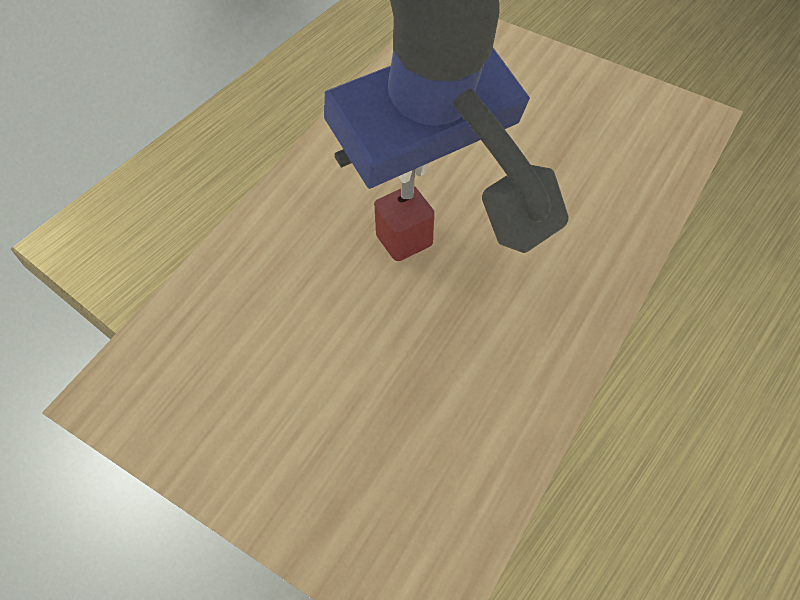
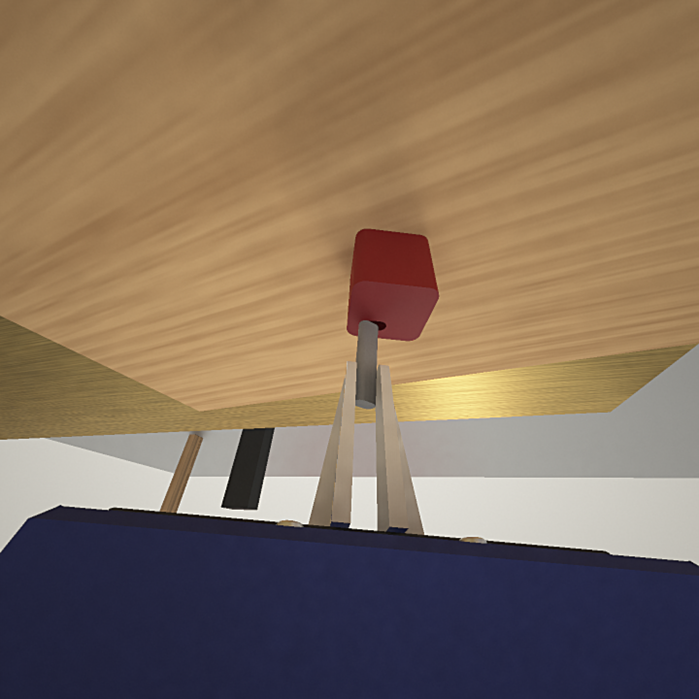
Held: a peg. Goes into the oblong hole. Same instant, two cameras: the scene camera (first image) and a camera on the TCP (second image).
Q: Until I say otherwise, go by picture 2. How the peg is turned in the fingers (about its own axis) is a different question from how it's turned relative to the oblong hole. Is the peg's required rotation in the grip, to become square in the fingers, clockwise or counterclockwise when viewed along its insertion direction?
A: Counterclockwise

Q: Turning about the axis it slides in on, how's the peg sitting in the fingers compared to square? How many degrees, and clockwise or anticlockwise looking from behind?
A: 26 degrees clockwise

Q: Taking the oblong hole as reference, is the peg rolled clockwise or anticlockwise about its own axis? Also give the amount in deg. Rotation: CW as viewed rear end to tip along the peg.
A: clockwise, 26 degrees

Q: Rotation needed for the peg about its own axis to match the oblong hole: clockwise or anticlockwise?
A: anticlockwise

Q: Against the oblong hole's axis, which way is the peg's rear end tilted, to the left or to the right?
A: left

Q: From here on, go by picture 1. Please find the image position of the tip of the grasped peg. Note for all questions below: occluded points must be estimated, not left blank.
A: (407, 195)

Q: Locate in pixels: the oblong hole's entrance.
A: (403, 198)

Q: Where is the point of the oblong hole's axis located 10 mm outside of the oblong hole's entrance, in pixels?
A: (403, 189)

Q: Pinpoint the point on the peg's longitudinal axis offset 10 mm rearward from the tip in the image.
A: (407, 186)

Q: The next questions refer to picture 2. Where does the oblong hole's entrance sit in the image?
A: (375, 325)

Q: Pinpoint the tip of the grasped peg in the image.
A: (368, 326)

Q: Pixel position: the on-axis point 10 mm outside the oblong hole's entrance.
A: (375, 343)

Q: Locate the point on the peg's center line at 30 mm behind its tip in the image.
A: (365, 383)

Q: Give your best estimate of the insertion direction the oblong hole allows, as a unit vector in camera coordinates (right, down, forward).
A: [0.05, -0.82, 0.58]

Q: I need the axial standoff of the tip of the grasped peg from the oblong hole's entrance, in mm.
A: 0.3 mm

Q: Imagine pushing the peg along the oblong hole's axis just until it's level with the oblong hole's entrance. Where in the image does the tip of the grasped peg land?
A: (368, 325)

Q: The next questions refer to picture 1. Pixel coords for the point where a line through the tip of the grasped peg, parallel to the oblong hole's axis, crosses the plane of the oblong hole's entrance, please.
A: (407, 195)
